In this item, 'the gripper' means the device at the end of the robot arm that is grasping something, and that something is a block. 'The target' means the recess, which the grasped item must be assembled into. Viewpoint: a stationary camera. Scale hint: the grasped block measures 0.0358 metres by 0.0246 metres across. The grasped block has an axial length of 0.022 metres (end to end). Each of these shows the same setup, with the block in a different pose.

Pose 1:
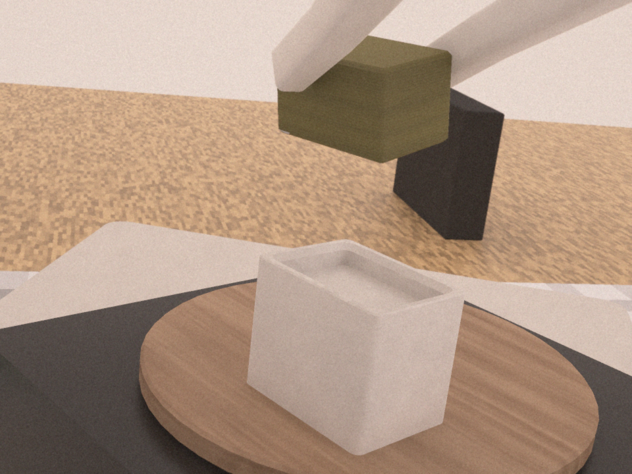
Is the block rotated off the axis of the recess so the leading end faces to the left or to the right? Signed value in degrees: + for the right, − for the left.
7
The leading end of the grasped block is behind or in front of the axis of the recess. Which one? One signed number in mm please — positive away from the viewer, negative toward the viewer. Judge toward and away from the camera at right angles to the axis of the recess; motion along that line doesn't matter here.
5.7
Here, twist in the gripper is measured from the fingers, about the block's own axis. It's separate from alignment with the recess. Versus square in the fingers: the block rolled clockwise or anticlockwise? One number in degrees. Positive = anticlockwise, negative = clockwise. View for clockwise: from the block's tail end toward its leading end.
19
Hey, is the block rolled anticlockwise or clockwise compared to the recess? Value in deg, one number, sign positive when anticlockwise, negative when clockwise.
3
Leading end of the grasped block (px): [361, 136]
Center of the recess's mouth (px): [360, 272]
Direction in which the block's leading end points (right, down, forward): [0.01, 0.91, 0.41]

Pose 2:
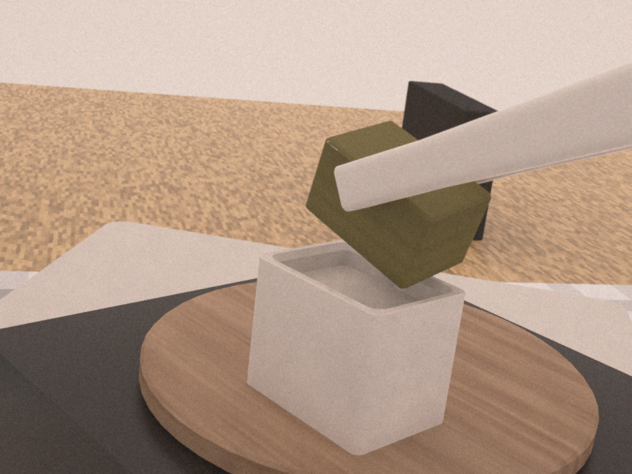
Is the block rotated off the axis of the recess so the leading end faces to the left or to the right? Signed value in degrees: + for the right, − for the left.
-10
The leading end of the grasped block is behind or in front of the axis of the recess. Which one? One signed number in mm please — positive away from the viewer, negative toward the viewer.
5.5
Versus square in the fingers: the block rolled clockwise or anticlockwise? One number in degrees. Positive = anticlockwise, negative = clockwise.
1
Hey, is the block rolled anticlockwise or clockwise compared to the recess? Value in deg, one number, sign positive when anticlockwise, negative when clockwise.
5
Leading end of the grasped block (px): [382, 235]
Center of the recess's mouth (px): [360, 272]
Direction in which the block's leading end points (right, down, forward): [-0.25, 0.78, 0.58]

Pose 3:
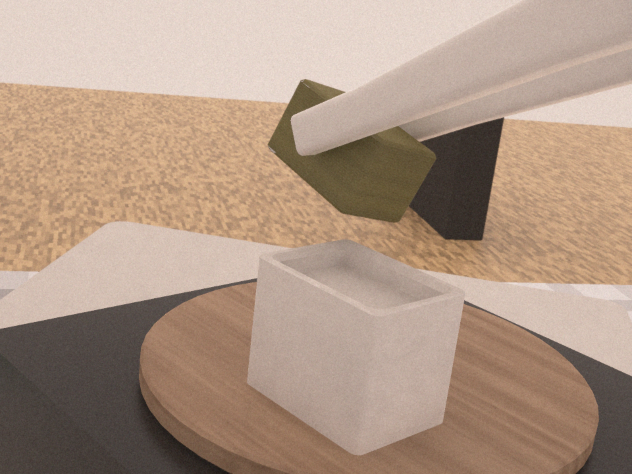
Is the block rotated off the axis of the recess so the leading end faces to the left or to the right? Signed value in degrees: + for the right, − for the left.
-21
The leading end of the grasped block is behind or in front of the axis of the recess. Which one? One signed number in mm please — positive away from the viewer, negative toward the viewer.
27.0
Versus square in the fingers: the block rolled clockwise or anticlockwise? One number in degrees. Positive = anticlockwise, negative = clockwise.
-2
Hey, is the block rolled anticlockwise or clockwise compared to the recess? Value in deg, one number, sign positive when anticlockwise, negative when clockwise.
0
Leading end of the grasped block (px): [331, 185]
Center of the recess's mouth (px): [360, 272]
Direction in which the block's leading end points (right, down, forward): [-0.46, 0.83, 0.31]

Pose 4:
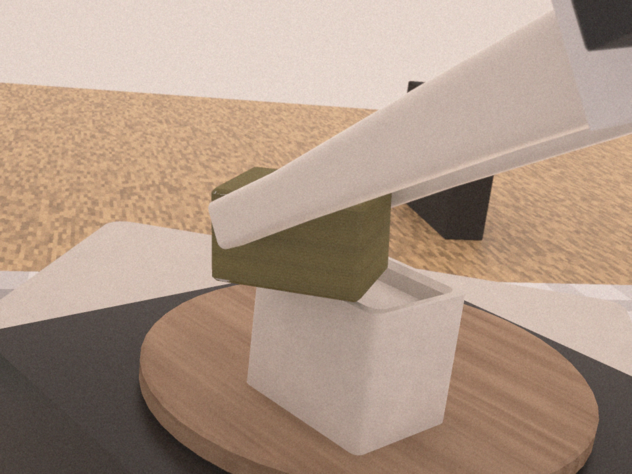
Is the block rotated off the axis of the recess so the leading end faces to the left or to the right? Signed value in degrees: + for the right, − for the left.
5
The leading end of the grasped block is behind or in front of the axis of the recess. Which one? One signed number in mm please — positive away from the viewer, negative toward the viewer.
-15.3
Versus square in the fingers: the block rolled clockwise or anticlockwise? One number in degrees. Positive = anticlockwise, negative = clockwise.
29
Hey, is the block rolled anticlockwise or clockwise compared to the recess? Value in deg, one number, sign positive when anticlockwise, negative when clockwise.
29
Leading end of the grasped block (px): [301, 275]
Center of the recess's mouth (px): [360, 272]
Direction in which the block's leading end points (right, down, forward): [-0.03, 0.95, 0.31]
